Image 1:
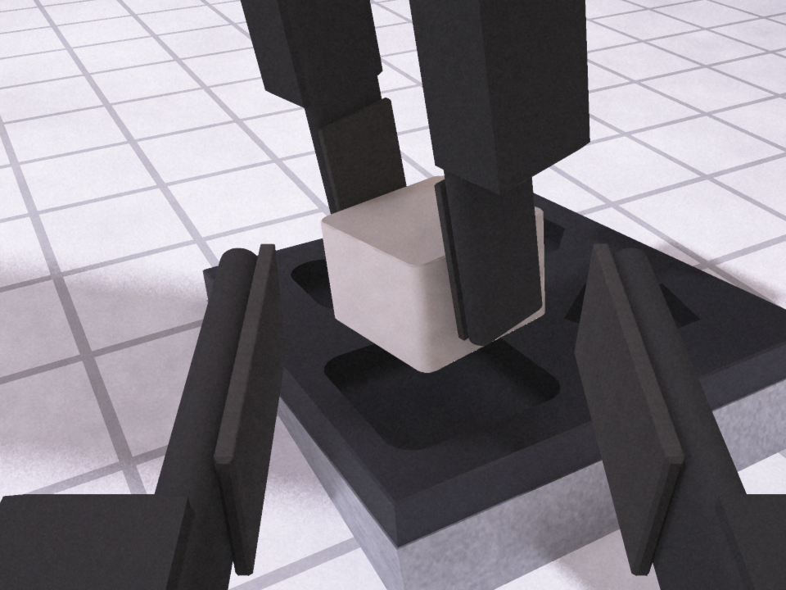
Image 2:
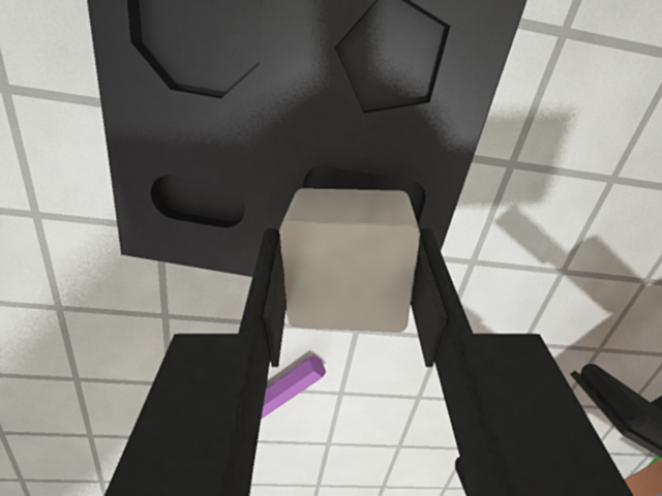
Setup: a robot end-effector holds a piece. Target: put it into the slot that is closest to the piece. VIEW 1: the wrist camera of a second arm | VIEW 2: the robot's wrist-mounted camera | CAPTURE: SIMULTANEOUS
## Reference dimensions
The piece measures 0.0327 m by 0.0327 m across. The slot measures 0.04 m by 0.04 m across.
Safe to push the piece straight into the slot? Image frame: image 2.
Not yet. Swing the piece's tail end 2.1° nearer to the camera, pivoting on its leading end. Turn it 8.9° clockwise, as seen from its tail end. Then guide it straight in.
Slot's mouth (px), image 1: [438, 376]
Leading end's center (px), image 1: [438, 314]
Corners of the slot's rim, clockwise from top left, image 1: [314, 363], [467, 313], [573, 390], [400, 458]
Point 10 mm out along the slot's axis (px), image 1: [436, 335]
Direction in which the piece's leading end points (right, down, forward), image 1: [0.10, 0.88, 0.47]
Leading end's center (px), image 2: [350, 240]
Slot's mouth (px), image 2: [356, 229]
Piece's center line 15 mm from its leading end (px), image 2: [348, 266]
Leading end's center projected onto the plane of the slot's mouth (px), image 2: [350, 223]
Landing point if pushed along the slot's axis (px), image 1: [440, 368]
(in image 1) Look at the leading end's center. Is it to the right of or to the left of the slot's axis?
Right
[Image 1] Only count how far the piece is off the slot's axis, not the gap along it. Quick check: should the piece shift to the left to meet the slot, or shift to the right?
It should shift to the left.
